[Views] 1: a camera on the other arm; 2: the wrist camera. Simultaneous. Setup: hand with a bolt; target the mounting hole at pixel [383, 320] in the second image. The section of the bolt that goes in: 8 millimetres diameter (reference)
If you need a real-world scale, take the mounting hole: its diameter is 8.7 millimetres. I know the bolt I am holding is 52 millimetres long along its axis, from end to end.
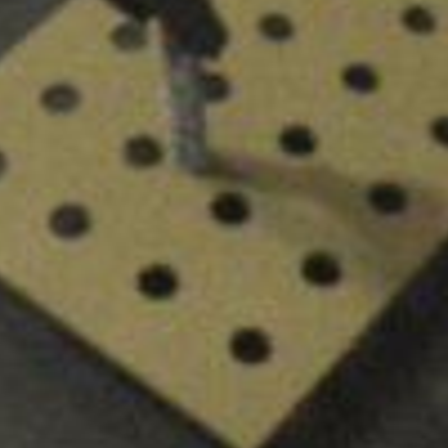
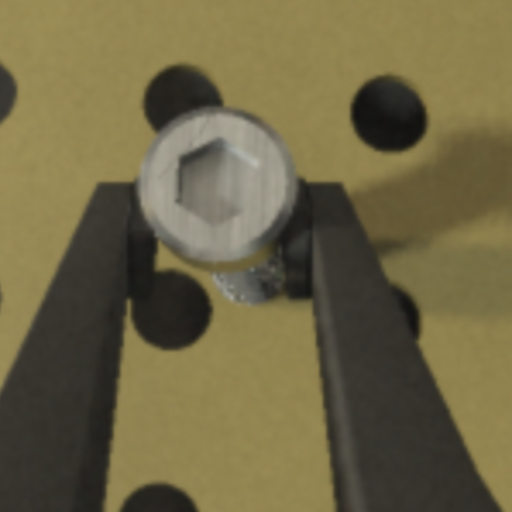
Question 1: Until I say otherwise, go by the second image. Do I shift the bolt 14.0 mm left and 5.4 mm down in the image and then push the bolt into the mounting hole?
Not yet. That move goes the wrong way. Tilt the bolt's rear end 4° right, pivoting on its lower end. Move the bolt 14.0 mm right and 5.4 mm down in the image. Then push it straight in.
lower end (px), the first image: (189, 156)
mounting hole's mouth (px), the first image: (230, 208)
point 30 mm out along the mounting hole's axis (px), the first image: (236, 110)
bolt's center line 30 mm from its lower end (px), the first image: (182, 52)
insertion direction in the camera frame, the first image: [0.06, 0.49, 0.87]
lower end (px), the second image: (249, 269)
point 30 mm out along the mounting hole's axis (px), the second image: (412, 286)
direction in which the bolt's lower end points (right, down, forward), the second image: [0.07, 0.19, 0.98]
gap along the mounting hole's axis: 0.4 mm
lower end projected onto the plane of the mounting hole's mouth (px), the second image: (249, 269)
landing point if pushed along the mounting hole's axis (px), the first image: (189, 157)
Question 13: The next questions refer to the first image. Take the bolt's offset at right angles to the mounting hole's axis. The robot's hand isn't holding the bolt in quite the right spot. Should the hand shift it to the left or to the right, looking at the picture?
It should shift it to the right.
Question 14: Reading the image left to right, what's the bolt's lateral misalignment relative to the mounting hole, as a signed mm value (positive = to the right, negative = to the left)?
-8.6 mm
